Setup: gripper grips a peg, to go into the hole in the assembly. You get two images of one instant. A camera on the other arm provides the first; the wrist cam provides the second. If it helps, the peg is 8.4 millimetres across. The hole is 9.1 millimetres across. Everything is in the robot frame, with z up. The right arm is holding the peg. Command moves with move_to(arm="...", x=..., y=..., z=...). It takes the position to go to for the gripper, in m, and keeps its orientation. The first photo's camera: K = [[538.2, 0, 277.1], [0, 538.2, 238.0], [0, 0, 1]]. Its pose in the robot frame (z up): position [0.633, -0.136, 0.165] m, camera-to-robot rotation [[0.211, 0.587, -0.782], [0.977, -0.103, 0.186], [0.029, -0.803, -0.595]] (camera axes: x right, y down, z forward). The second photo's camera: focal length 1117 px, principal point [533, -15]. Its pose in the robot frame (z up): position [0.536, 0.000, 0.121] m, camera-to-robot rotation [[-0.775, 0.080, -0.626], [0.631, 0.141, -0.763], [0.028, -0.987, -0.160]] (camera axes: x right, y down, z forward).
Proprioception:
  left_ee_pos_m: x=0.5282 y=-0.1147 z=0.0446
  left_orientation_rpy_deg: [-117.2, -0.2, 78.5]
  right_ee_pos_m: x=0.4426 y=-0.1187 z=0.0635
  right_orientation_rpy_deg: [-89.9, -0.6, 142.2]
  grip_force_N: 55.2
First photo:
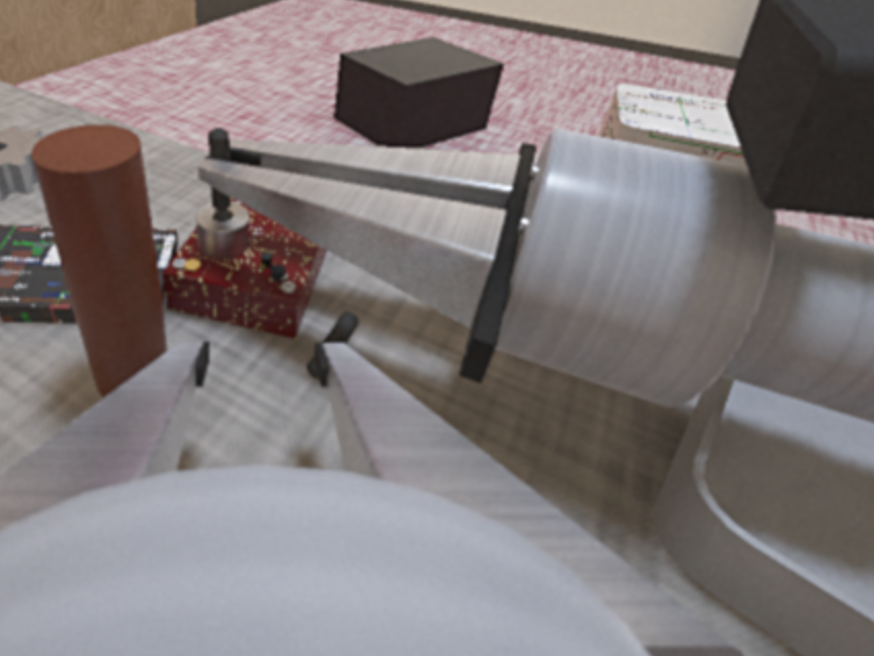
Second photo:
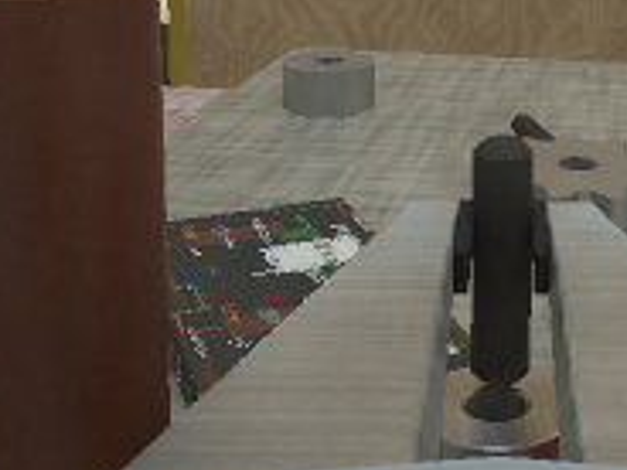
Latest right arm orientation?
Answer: [-89.9, -0.6, 142.2]
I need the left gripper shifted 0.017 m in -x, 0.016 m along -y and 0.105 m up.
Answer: move_to(arm="left", x=0.5112, y=-0.1307, z=0.1496)
